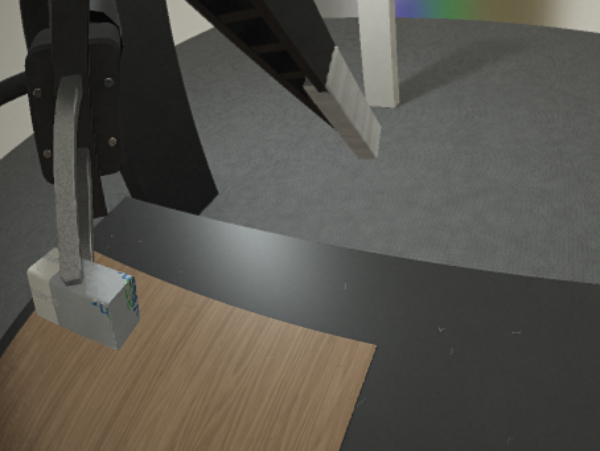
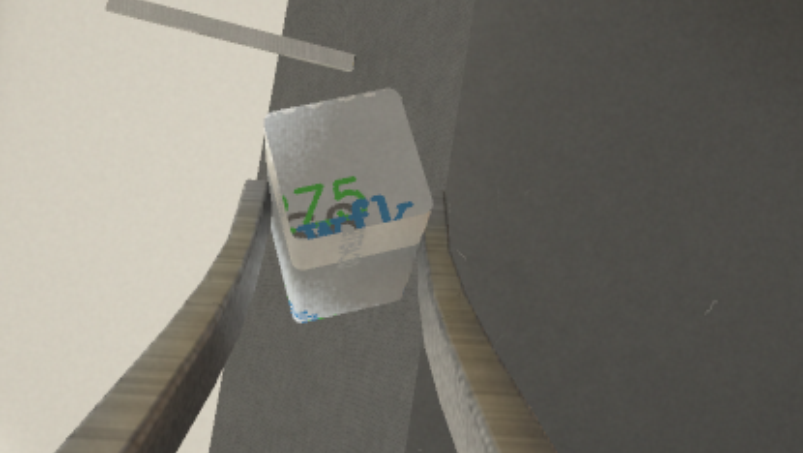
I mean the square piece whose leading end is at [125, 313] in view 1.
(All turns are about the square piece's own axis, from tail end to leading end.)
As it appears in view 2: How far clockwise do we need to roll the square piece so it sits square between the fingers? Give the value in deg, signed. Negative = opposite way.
+18
